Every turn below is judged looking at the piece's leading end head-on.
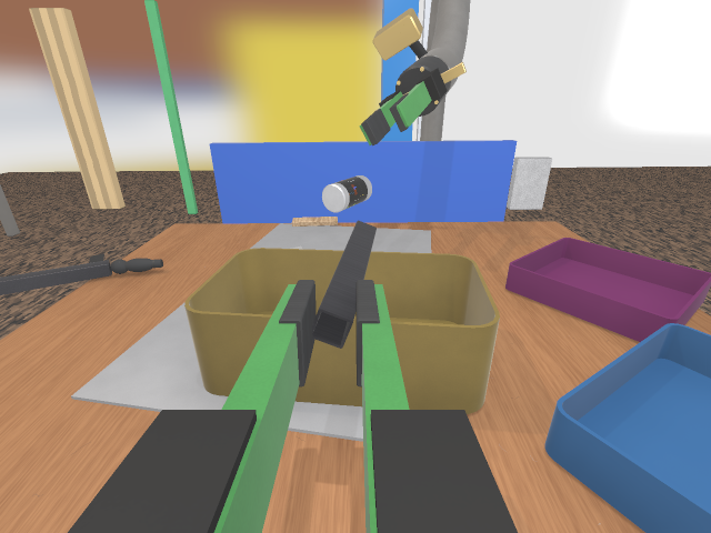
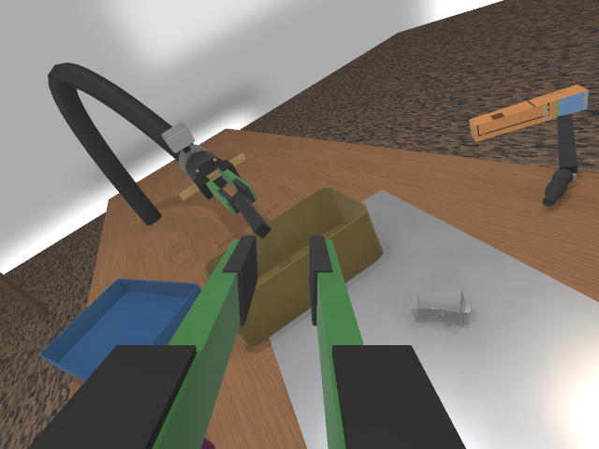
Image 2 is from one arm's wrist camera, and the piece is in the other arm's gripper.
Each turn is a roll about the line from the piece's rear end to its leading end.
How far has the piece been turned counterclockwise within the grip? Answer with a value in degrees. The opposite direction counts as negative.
19
